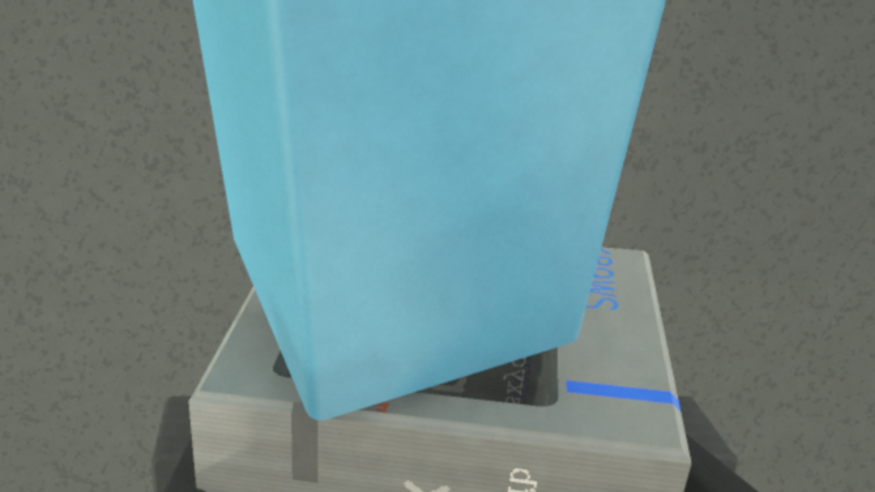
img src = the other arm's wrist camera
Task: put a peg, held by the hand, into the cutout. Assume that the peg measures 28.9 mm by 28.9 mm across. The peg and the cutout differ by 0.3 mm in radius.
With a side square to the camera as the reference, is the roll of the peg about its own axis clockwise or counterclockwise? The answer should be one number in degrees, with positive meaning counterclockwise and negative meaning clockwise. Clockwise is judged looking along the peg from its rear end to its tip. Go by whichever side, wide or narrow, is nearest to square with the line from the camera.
+23

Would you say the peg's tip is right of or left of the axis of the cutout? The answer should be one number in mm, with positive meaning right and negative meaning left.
-3.5

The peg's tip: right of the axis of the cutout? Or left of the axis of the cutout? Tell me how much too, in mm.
left, 3.5 mm

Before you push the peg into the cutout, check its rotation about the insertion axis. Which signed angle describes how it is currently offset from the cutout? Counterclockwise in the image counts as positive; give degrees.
+30°

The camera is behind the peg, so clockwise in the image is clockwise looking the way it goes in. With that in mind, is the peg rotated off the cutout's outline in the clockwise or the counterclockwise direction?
It's rotated off in the counterclockwise direction.

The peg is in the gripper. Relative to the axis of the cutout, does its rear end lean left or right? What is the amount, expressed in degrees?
left, 1°

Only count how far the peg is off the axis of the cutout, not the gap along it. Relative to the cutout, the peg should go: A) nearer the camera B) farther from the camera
B

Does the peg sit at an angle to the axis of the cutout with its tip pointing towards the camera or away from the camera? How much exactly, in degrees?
away, 19°

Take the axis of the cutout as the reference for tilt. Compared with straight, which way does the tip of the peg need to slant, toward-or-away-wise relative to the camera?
Toward the camera

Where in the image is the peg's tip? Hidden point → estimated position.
(395, 288)

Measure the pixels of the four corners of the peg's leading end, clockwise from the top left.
(244, 242), (457, 181), (565, 341), (320, 418)

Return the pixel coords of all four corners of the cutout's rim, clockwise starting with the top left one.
(323, 254), (556, 274), (558, 408), (268, 375)

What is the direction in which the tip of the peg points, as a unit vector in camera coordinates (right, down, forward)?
[0.08, 0.61, 0.79]

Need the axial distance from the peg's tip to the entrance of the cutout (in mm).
6.1 mm

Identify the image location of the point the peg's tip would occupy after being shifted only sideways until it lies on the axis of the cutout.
(428, 273)

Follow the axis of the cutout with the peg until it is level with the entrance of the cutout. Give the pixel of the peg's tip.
(392, 336)

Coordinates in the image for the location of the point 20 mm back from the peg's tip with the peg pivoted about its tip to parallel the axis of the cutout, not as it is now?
(405, 105)
